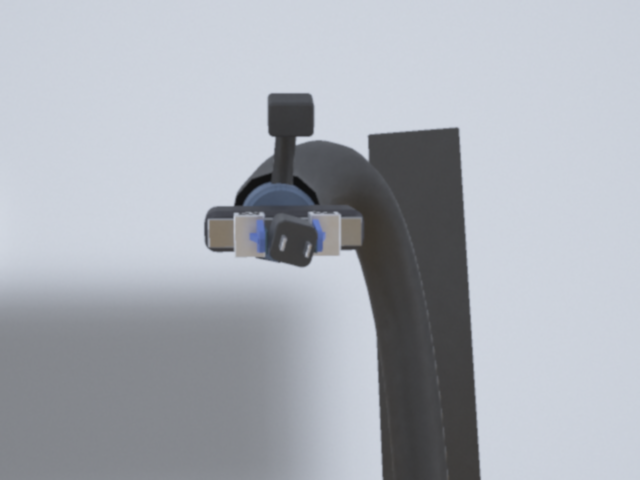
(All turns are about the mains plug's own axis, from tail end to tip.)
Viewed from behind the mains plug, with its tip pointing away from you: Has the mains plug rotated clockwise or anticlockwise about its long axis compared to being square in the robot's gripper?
Anticlockwise
